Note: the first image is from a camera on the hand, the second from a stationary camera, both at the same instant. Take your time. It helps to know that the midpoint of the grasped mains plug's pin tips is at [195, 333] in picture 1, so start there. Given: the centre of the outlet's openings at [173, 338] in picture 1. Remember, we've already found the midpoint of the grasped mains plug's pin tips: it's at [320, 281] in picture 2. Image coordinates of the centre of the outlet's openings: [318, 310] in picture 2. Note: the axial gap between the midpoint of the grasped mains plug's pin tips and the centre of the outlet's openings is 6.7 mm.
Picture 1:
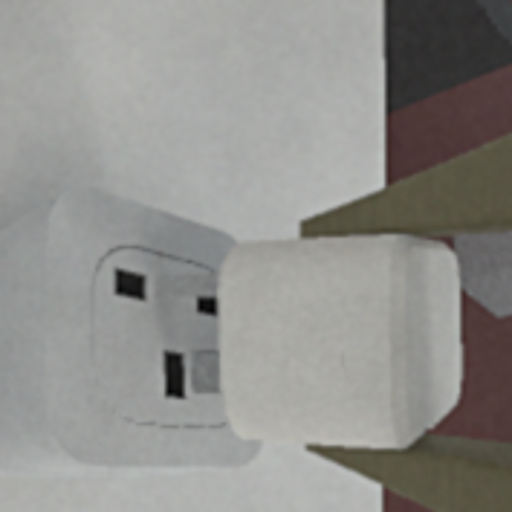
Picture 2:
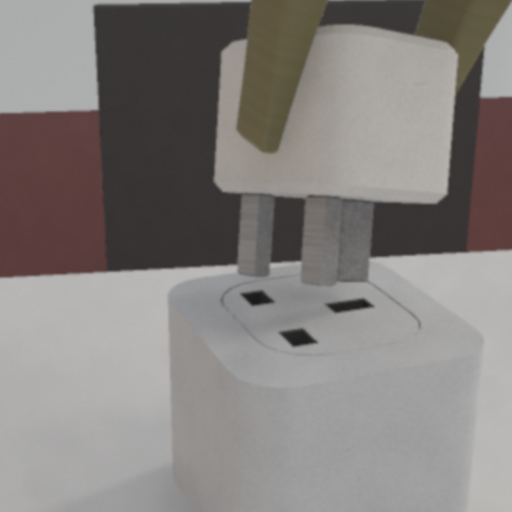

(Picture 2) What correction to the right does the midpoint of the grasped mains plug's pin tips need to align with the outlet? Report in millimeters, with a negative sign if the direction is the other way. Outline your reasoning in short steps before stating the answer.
Tip at [320, 281], outlet at [318, 310]
Gap along the axis ≈ 6.7 mm
Pushed straight in, it lands at [319, 310]
Its miss has a component of 1.3 px to the right
Scale that way ≈ 4.73 px/mm
Offset = 1.3 / 4.73 = 0.3 mm
Final answer: -0.3
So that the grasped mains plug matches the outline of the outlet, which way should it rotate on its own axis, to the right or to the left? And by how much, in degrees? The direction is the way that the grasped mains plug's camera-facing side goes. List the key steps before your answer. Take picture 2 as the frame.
Across its tip, its midline runs from [276, 280] to [361, 281]
Matched to the outlet, that would run from [269, 279] to [368, 282]
So it's rolled about 13° to the right
Final answer: 13° left
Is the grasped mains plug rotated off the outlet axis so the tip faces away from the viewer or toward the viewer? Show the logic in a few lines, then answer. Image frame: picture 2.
If it were straight, the grasped mains plug would be seen about 68° from end-on
It's seen about 87° from end-on
Its tail end leans 87 - 68 = 19° away from the viewer, so its tip points toward the viewer
Final answer: Toward
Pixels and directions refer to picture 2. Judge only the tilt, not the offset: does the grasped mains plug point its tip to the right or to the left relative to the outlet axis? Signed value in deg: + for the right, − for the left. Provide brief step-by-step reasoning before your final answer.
Tip at [320, 281]
30 mm back along its center line: [330, 136]
If it were straight, that would be at [324, 140]
The difference has a component of 5.4 px to the right
At about 4.95 px/mm, that's 5.4 / 4.95 = 1.1 mm
Its tail end leans asin(1.1 / 30) = 2° that way, so its tip points to the left
Final answer: -2
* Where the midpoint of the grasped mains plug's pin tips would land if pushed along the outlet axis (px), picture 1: [172, 340]
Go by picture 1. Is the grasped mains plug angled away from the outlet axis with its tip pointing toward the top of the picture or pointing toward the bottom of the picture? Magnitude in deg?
14° up
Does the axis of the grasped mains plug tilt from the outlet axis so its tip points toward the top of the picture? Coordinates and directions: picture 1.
Yes
